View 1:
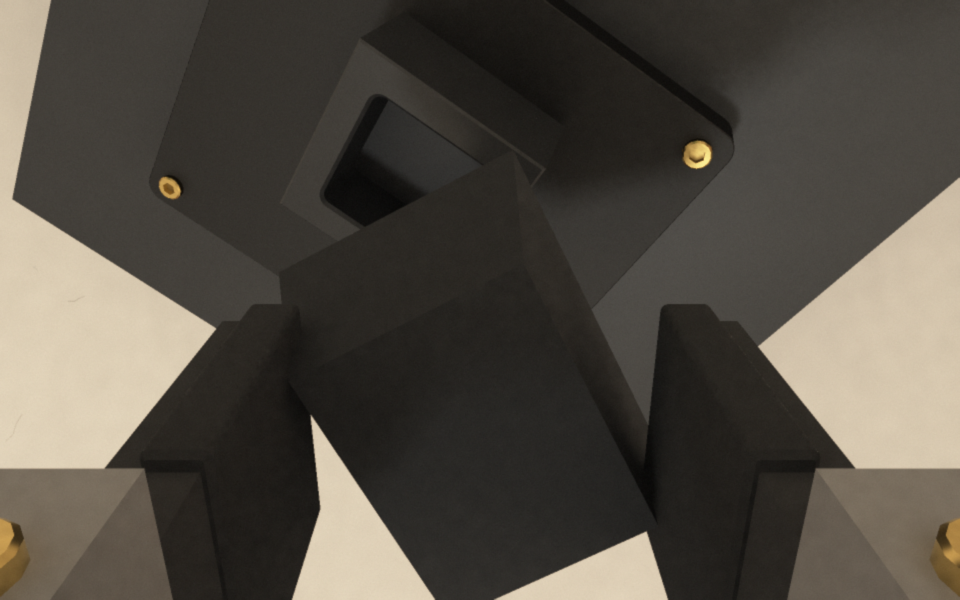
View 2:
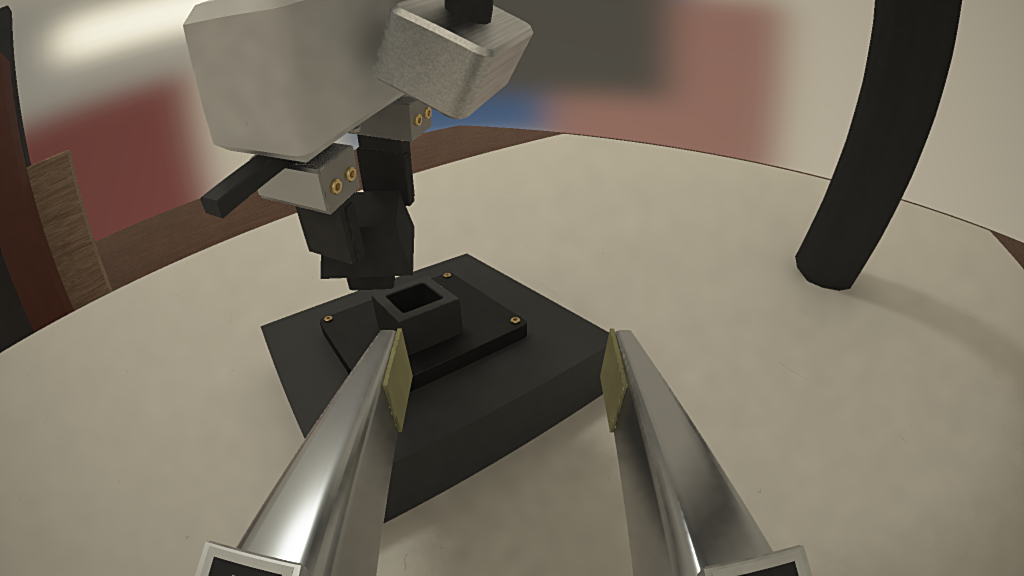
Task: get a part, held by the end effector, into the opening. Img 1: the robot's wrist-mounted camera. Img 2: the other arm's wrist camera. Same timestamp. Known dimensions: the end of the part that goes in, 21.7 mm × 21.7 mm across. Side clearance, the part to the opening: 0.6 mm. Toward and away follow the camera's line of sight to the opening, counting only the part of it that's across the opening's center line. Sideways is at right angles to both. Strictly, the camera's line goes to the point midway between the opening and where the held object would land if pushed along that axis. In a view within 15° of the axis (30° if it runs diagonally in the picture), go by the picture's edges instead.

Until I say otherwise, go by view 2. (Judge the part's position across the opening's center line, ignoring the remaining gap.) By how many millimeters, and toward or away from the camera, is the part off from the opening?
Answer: 7.0 mm toward the camera.
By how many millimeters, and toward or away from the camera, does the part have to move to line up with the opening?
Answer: 7.0 mm away from the camera.
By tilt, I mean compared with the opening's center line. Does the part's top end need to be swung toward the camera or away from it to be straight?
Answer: The top end needs to be swung away from the camera.
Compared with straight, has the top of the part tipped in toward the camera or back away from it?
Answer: It has tipped 21 degrees in toward the camera.
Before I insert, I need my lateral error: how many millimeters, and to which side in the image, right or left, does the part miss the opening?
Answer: 18.0 mm, left
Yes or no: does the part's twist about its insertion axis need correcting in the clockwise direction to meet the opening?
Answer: No
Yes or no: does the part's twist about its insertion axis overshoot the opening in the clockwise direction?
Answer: Yes
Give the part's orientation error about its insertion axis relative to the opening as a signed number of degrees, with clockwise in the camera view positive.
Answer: 30°
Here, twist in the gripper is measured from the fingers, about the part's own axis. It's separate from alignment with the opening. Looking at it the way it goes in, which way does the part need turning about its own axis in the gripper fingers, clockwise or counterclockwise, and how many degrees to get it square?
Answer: 27° clockwise
